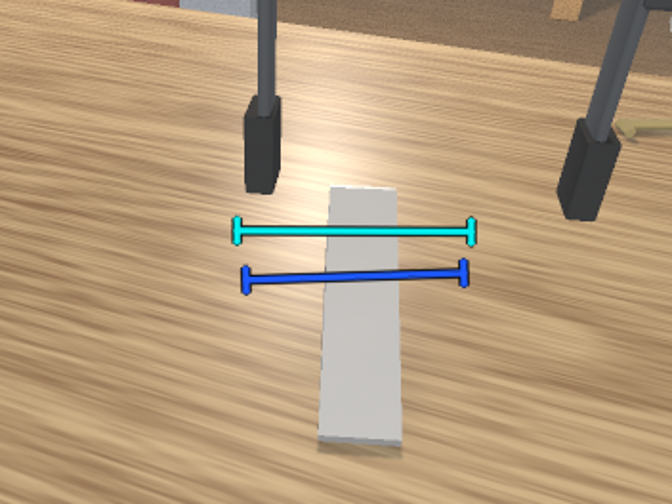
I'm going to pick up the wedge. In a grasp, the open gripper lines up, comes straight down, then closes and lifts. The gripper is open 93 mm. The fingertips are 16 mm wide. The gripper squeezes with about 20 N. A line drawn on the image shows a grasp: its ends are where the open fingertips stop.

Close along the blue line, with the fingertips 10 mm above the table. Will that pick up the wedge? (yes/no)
yes
